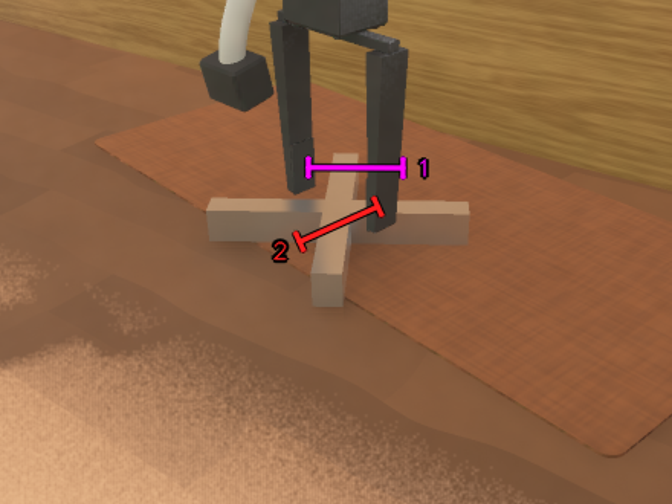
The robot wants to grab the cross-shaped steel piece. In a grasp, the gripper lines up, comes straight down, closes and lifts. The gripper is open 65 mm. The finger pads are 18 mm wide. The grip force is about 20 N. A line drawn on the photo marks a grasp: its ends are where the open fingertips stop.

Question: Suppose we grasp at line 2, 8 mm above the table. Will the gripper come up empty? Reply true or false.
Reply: false
